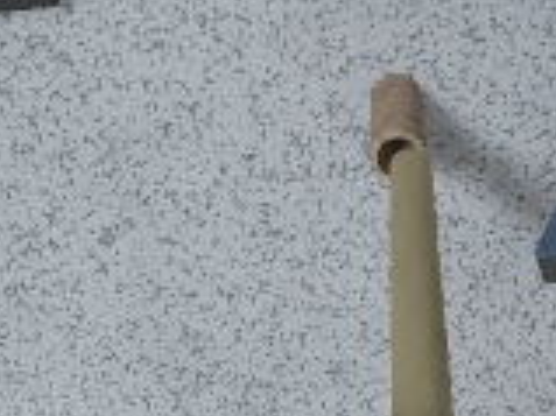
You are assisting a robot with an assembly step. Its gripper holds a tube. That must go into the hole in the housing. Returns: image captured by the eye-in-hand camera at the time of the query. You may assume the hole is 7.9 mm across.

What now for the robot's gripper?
Swing the tube's back end 3° away from the camera, pivoting on its tip. Shift the tube 2.1 mm left and 0.6 mm away from the camera. Then push it straight in.

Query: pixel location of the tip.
(410, 168)

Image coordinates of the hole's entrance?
(398, 157)

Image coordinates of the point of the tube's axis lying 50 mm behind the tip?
(416, 282)

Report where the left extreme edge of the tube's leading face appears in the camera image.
(389, 169)

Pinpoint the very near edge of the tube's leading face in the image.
(410, 148)

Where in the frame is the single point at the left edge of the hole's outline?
(376, 158)

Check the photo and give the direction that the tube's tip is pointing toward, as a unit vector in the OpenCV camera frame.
[-0.01, -0.45, 0.89]

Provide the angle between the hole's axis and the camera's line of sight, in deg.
22°

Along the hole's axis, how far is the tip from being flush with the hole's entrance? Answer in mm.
6.9 mm

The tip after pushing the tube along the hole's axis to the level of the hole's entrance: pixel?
(410, 154)
